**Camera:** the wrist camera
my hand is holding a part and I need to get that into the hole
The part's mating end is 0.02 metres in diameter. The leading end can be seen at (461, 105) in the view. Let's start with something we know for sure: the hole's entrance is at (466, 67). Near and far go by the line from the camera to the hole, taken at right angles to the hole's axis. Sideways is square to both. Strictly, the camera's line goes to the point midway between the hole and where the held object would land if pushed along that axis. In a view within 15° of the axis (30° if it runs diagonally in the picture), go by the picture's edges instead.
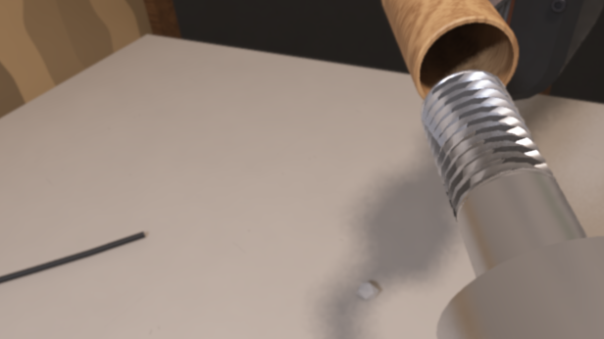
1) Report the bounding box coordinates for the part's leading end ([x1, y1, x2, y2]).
[422, 70, 501, 136]

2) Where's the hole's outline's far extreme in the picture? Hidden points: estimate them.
(483, 101)

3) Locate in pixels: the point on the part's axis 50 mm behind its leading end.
(538, 277)

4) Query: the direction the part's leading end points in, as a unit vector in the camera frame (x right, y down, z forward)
[-0.06, -0.73, 0.68]

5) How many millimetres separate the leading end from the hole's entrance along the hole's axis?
0.8 mm

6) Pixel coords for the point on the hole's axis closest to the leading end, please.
(467, 69)

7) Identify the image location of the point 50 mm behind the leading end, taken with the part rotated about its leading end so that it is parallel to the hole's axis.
(542, 266)

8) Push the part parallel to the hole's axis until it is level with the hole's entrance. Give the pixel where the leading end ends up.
(460, 103)

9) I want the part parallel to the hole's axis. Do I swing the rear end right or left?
Right

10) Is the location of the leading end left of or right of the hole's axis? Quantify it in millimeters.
Left, 4.5 mm

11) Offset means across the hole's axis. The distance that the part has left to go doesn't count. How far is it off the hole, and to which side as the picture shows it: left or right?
4.5 mm to the left

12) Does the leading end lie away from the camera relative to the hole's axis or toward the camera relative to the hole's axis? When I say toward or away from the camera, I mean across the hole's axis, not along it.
Away

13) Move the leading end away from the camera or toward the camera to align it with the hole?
Toward

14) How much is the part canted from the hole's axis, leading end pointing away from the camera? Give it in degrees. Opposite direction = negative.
-3
